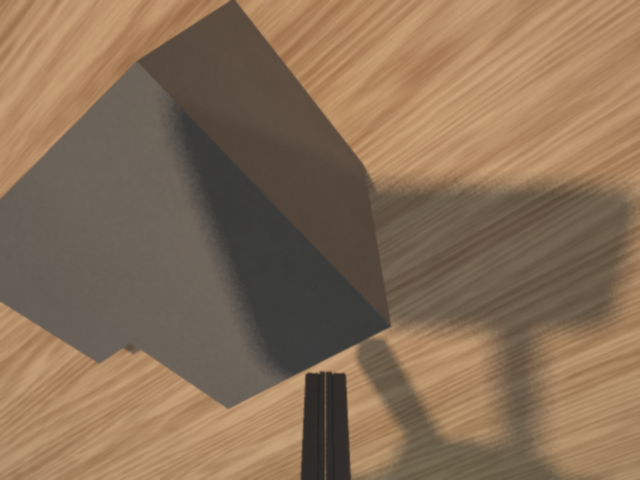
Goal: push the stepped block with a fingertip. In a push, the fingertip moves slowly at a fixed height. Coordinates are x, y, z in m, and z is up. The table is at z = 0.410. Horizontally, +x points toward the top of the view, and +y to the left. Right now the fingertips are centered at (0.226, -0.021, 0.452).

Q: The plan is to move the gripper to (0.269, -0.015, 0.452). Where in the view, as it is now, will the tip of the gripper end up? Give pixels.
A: (296, 241)

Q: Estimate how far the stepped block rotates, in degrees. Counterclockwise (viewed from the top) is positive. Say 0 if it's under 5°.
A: 21

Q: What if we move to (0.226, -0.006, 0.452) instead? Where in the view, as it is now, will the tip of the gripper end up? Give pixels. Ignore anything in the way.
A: (265, 386)
